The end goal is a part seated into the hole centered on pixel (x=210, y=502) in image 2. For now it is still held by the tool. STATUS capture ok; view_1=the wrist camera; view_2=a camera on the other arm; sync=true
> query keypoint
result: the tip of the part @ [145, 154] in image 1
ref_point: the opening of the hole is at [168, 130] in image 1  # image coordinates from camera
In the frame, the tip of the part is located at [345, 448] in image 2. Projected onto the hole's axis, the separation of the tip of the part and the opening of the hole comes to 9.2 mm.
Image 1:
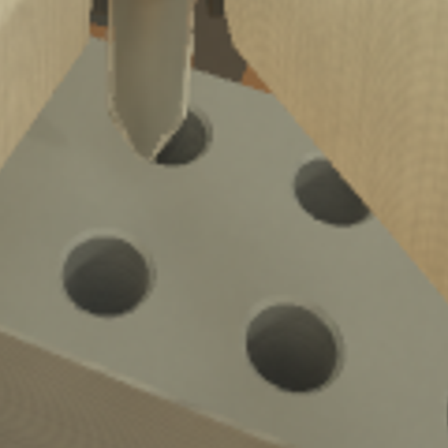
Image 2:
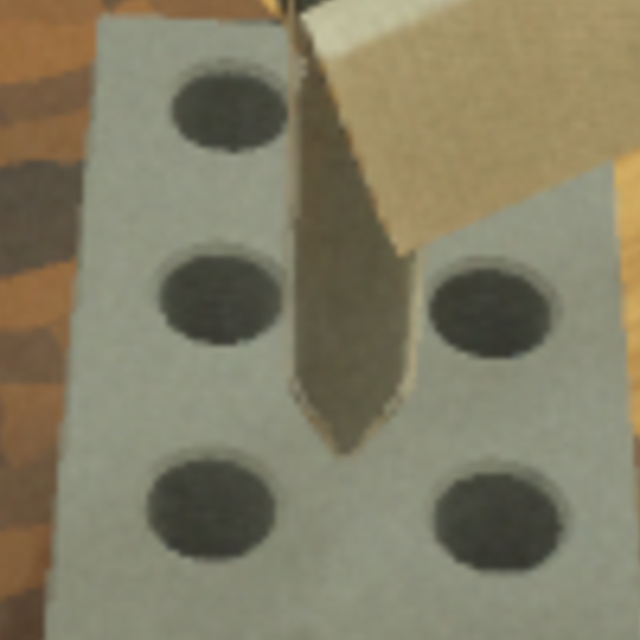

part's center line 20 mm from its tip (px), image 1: [148, 66]
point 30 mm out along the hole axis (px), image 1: [183, 10]
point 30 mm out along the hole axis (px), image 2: [215, 283]
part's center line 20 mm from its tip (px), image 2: [352, 307]
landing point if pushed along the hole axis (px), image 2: [339, 510]
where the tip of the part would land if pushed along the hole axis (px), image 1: [141, 188]

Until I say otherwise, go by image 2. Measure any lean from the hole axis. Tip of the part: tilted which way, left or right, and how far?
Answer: 2° to the right

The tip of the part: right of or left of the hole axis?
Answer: right

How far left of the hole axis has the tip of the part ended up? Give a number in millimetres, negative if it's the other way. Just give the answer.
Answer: -13.3

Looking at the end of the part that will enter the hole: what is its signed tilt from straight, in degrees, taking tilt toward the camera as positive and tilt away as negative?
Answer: -3°

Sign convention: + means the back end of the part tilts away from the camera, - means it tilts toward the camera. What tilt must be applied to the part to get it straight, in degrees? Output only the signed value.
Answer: +3

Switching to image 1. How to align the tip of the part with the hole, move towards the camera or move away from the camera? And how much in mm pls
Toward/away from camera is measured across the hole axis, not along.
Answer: 12.9 mm away
